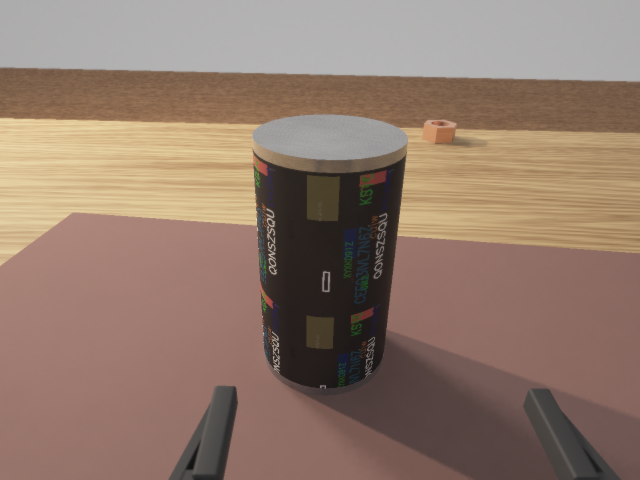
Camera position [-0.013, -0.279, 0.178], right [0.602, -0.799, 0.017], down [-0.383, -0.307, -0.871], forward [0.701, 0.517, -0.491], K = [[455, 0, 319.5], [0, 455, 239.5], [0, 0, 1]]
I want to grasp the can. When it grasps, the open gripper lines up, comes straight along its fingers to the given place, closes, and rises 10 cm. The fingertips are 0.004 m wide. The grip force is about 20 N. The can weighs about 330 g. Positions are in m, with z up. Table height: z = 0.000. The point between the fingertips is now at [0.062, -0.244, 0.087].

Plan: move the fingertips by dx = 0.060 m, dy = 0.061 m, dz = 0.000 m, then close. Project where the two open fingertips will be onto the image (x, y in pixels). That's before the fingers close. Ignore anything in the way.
[239, 233] and [415, 235]

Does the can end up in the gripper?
No.

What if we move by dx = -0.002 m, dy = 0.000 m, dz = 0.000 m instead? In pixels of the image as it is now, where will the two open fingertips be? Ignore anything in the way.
[232, 398] and [522, 401]

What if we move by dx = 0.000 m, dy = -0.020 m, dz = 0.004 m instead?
[299, 426] and [620, 428]

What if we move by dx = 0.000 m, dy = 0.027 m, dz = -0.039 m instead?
[186, 438] and [410, 439]

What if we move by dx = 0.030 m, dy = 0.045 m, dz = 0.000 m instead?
[209, 279] and [417, 282]

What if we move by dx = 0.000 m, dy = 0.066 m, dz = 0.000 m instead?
[94, 296] and [317, 299]

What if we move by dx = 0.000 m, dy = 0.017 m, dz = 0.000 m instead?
[192, 363] and [459, 366]
